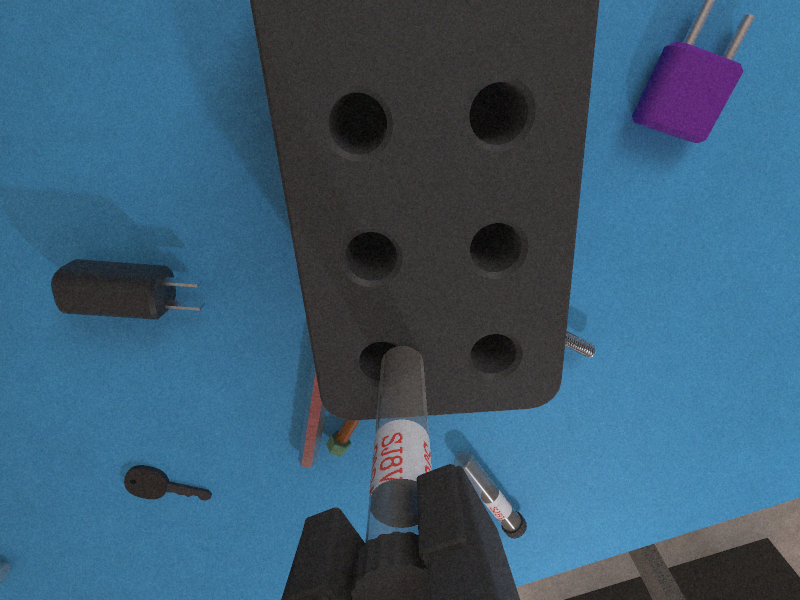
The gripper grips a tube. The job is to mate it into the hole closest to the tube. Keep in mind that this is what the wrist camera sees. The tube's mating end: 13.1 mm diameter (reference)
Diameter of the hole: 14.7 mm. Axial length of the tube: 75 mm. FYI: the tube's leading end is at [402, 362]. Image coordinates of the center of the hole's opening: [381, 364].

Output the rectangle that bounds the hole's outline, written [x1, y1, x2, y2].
[358, 344, 405, 383]

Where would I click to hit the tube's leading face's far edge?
[402, 378]

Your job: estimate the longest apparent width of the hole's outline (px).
47 px

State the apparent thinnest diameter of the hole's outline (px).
39 px

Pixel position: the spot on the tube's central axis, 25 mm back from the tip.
[402, 411]

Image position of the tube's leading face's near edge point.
[402, 346]

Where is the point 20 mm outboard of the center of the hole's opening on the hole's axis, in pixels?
[380, 405]

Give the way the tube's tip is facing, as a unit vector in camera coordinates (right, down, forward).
[0.00, -0.38, 0.92]

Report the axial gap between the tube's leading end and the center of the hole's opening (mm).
0.5 mm

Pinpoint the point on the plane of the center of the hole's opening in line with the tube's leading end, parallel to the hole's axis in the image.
[402, 362]

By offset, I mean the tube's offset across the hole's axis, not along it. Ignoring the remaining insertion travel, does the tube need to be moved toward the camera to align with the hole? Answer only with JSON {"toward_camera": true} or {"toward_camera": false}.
{"toward_camera": false}

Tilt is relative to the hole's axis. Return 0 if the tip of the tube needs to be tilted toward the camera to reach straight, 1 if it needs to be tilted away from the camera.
0

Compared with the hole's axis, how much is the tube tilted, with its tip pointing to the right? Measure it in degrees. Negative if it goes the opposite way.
+1

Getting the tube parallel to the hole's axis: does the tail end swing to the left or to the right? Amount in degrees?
Right, 1°
